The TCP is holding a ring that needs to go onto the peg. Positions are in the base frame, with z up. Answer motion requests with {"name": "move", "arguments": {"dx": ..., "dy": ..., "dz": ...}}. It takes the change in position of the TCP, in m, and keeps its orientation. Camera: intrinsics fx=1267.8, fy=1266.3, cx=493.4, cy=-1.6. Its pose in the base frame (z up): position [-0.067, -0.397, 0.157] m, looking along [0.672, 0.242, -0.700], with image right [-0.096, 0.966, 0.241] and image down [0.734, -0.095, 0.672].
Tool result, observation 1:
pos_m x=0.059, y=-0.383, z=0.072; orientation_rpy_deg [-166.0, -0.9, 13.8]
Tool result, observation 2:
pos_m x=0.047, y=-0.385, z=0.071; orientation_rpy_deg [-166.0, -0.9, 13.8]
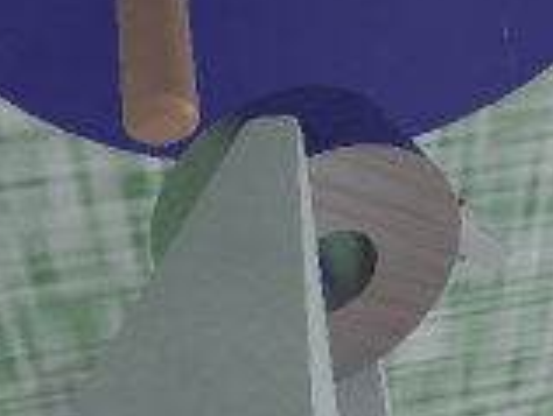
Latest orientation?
[-166.0, -0.9, 13.8]

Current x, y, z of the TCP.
x=0.047, y=-0.385, z=0.071

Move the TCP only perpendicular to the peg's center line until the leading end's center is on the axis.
{"name": "move", "arguments": {"dx": 0.002, "dy": -0.013, "dz": 0.000}}

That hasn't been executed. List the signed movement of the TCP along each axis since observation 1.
x=-0.012, y=-0.002, z=-0.001
